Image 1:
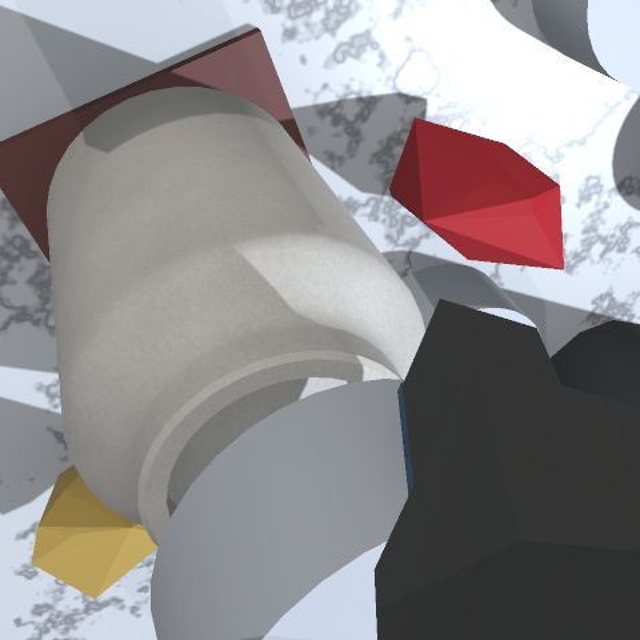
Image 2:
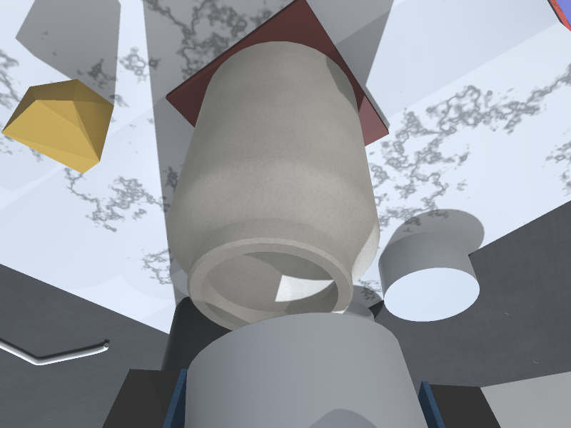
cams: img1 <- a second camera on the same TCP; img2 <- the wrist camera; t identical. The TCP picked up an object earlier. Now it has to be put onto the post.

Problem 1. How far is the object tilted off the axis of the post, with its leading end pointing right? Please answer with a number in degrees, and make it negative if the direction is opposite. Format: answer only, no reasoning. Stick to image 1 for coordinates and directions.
-4

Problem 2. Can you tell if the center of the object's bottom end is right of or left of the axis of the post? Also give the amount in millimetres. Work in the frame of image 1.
4.3 mm right

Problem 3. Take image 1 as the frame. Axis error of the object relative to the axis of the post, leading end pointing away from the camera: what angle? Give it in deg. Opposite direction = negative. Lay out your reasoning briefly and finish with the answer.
Leading end at (348, 552)
10 mm back along its center line: (374, 599)
If it were straight, that would be at (372, 607)
The difference has a component of 5.2 px closer to the camera
At about 4.09 px/mm, that's 5.2 / 4.09 = 1.3 mm
Its back end leans asin(1.3 / 10) = 7° that way, so its leading end points farther from the camera
=> 7

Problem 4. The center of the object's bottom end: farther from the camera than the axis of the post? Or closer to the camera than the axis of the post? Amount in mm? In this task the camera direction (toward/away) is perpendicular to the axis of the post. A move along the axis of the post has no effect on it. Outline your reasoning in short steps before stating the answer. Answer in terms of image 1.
Image 1: leading end at (348, 552), post at (288, 475)
Image 2: leading end at (295, 372), post at (269, 296)
Let g be the gap along the axis, d the offset away from image 1's camera, and s the offset to the right in image 1
s ≈ 4.3 mm
In image 1 it looks 14.2 mm out along the axis: 0.74 g + 0.67 d - 0.01 s = 14.2
In image 2 it looks 8.5 mm across the axis (right is positive): -0.82 d + 0.57 s = 8.5
Solving: g = 25.9 mm, d = -7.4 mm
=> 7.4 mm closer
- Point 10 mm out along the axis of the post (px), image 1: (304, 516)
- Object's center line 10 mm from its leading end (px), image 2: (300, 407)
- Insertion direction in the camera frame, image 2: [0.03, -0.70, 0.72]
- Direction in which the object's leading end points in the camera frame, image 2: [-0.12, -0.69, 0.72]
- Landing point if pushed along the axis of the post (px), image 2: (295, 296)
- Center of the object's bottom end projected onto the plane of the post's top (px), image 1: (299, 440)
